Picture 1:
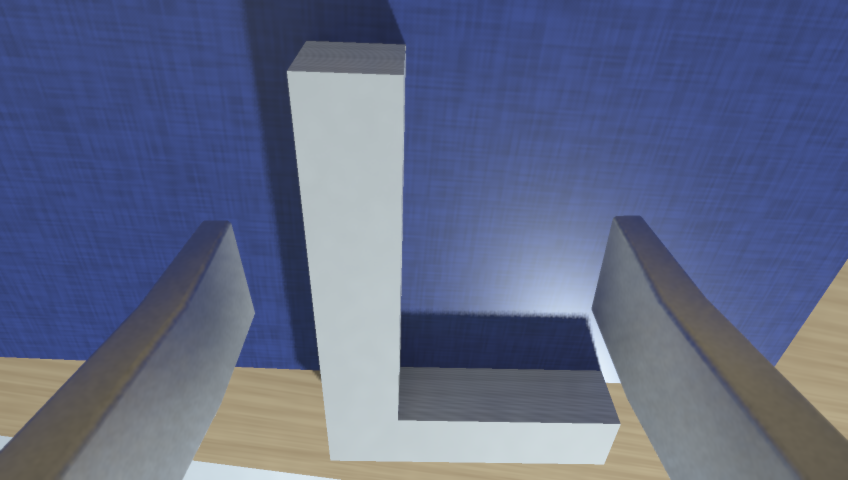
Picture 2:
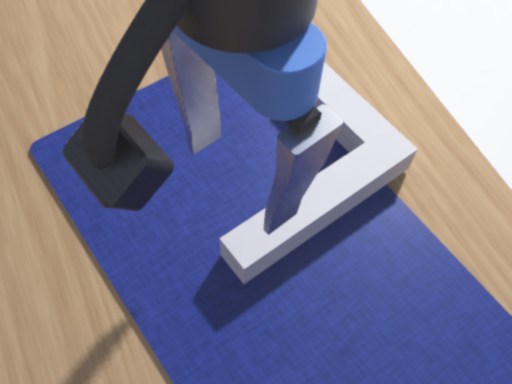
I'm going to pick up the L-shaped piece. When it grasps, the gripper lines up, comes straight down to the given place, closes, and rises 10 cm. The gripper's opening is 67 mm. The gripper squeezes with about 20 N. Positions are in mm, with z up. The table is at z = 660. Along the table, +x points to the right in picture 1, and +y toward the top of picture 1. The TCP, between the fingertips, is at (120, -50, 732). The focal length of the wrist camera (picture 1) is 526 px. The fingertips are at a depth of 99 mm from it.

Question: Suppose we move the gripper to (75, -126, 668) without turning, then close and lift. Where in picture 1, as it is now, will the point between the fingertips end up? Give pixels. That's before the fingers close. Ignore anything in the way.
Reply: (300, 324)

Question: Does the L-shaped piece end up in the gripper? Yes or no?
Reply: No

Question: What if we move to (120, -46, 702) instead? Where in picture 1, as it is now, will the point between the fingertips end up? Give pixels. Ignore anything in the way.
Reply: (421, 174)

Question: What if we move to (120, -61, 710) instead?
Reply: (422, 247)

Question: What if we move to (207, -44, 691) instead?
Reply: (776, 142)

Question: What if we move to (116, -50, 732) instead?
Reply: (401, 269)

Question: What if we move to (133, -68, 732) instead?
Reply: (485, 338)
